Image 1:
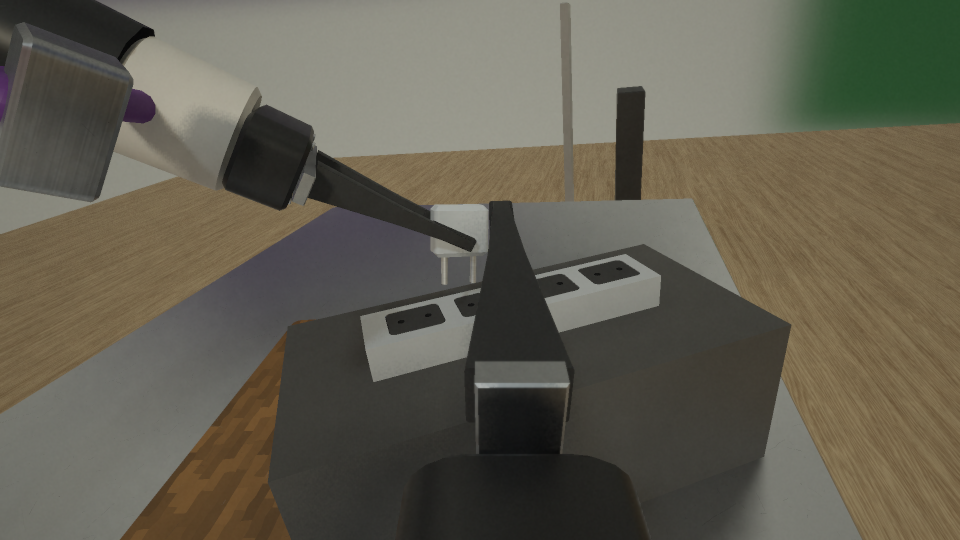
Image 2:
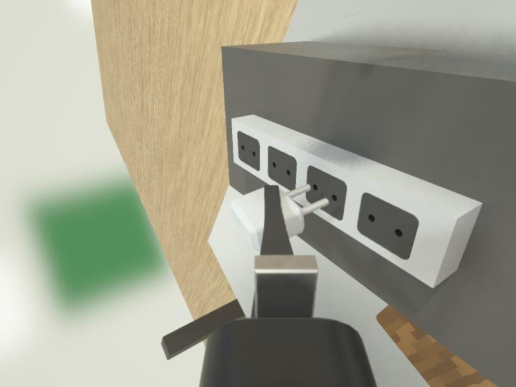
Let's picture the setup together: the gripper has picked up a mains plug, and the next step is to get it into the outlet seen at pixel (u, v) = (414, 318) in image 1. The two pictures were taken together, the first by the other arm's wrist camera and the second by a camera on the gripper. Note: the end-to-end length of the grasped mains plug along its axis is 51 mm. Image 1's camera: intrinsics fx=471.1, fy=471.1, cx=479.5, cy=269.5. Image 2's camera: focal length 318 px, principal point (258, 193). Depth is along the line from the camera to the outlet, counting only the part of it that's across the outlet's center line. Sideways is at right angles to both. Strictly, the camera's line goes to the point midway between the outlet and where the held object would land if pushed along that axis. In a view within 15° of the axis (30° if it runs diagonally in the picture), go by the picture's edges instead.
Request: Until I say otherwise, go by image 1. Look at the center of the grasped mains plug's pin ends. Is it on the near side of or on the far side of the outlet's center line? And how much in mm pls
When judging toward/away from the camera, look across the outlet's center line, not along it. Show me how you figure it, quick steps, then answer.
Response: Image 1: tip at (458, 283), outlet at (414, 318)
Image 2: tip at (317, 193), outlet at (384, 225)
Let g be the gap along the axis, d the offset away from image 1's camera, and s the offset to the right in image 1
s ≈ 32.7 mm
In image 1 it looks 16.5 mm out along the axis: 0.87 g + 0.49 d - 0.03 s = 16.5
In image 2 it looks -34.1 mm across the axis (down is positive): 0.51 d - 0.86 s = -34.1
Solving: g = 26.7 mm, d = -11.7 mm
Answer: 11.7 mm to the near side
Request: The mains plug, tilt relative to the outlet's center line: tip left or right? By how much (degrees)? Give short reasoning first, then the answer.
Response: Tip at (458, 283)
50 mm back along its center line: (459, 206)
If it were straight, that would be at (449, 210)
The difference has a component of 11.9 px right
At about 1.62 px/mm, that's 11.9 / 1.62 = 7.3 mm
Its rear end leans asin(7.3 / 50) = 8° that way, so its tip points left
Answer: 8° left
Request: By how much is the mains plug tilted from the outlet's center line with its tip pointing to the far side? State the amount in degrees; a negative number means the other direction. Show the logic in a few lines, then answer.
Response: If it were straight, the mains plug would be seen about 64° from end-on
It's seen about 76° from end-on
Its rear end leans 76 - 64 = 12° to the far side, so its tip points to the near side
Answer: -12
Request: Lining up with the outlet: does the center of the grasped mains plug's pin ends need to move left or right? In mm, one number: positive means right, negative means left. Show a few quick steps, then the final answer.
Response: Tip at (458, 283), outlet at (414, 318)
Gap along the axis ≈ 26.7 mm
Pushed straight in, it lands at (463, 318)
Its miss has a component of 48.2 px right
Scale that way ≈ 1.47 px/mm
Offset = 48.2 / 1.47 = 32.8 mm
Answer: -32.8
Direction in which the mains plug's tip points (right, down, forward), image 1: [-0.01, 0.98, 0.21]
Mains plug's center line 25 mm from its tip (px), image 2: (281, 209)
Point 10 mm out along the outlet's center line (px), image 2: (373, 230)
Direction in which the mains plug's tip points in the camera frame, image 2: [0.90, -0.36, 0.26]
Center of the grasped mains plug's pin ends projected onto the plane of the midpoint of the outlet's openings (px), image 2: (348, 182)
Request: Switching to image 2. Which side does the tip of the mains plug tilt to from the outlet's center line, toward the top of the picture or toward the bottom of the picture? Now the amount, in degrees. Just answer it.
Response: 0°
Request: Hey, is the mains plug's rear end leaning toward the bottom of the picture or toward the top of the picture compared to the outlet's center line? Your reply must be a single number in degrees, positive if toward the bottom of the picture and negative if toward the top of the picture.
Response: 0
